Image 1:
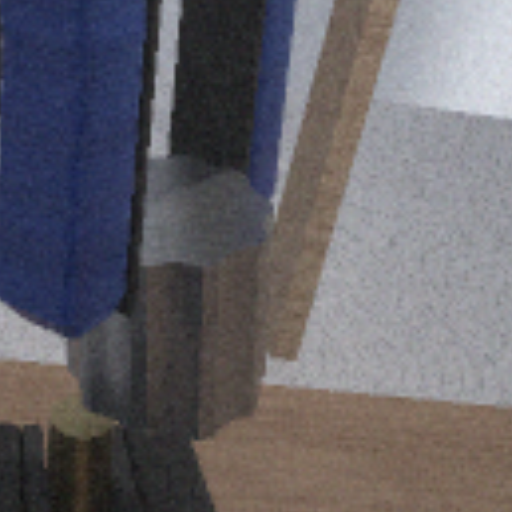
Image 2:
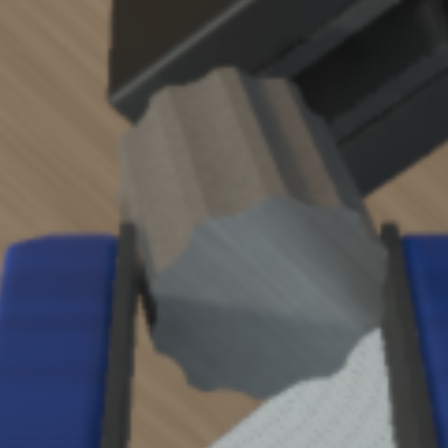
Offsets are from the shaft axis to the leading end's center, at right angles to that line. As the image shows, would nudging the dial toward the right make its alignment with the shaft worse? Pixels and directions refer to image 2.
No
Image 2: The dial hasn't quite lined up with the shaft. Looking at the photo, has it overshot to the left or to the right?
It has overshot to the left.
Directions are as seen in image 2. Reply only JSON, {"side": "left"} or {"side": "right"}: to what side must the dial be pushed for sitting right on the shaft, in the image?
{"side": "right"}
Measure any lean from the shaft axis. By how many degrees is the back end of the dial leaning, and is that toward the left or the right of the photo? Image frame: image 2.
7.3°, toward the right.
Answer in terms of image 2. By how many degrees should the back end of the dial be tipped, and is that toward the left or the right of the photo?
7.3°, toward the left.
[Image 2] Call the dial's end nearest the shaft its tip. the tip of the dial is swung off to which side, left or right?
left
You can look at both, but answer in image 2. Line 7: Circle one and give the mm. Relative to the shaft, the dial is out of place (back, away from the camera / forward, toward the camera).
Forward, toward the camera, 5 mm
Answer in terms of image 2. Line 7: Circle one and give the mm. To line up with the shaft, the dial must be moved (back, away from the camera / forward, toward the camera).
Back, away from the camera, 5 mm
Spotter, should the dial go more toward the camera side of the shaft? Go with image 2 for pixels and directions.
No
